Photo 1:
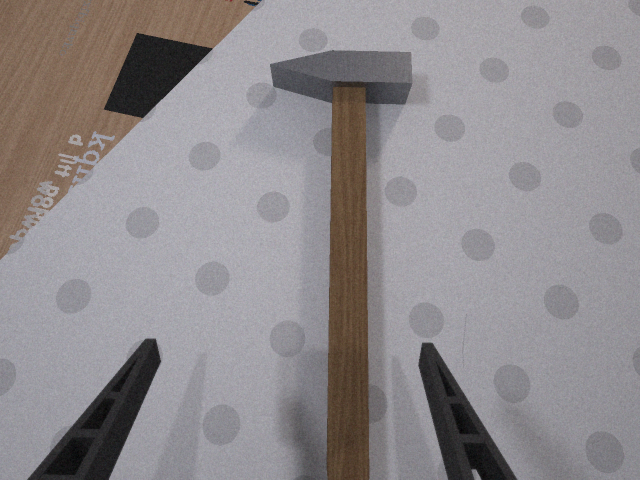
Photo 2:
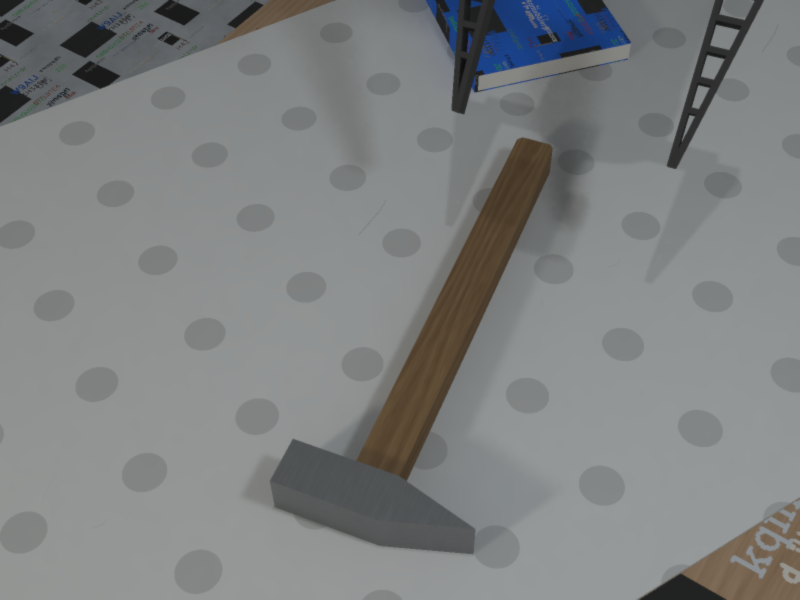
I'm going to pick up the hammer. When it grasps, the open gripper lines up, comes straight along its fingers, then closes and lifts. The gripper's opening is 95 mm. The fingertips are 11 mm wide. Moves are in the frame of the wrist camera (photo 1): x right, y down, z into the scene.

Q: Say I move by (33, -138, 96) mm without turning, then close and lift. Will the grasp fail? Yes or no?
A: Yes

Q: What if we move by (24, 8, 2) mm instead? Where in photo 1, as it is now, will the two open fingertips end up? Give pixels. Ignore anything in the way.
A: (226, 371) and (484, 374)

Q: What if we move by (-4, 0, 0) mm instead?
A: (147, 350) and (409, 354)

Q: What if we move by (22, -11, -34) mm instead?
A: (190, 344) and (526, 349)
